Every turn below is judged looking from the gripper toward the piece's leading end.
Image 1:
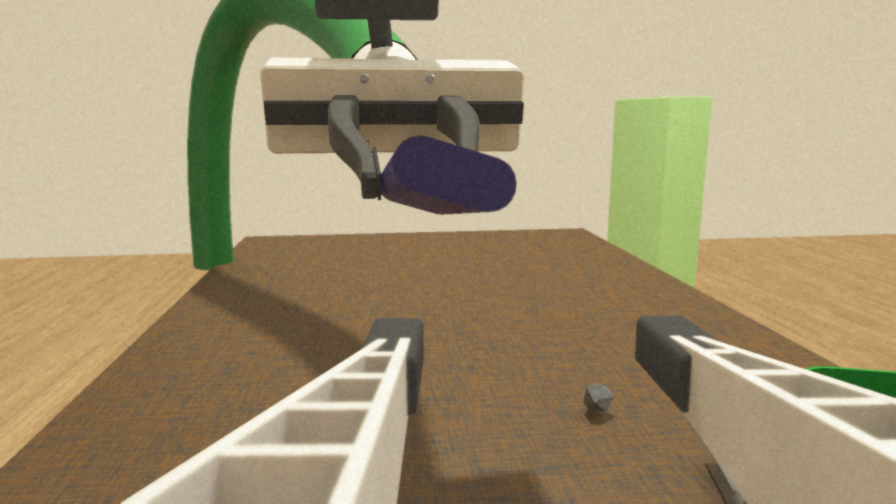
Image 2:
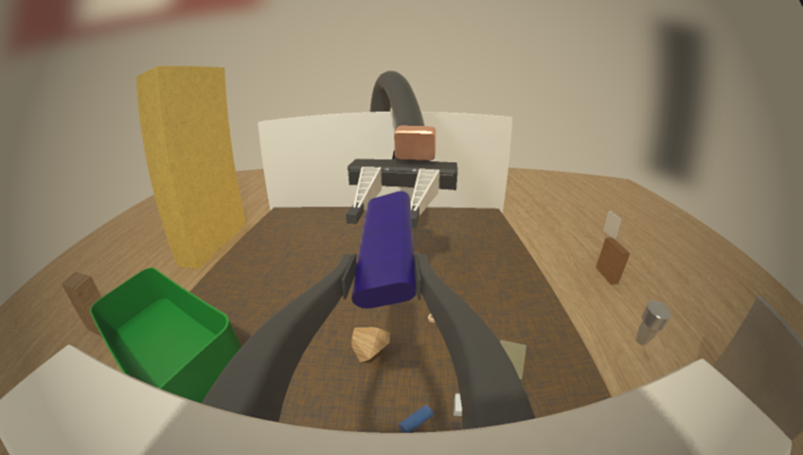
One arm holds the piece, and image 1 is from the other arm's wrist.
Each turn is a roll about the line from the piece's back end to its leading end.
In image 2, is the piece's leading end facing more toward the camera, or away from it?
away
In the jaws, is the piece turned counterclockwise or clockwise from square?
counterclockwise
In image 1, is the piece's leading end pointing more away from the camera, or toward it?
toward
